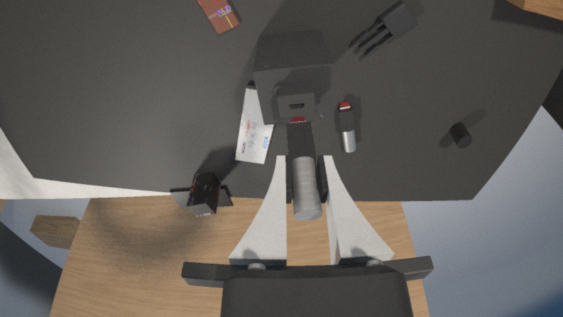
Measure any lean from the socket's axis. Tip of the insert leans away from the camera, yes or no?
No
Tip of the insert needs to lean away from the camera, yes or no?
Yes
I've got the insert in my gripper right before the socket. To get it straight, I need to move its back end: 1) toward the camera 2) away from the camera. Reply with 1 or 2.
1
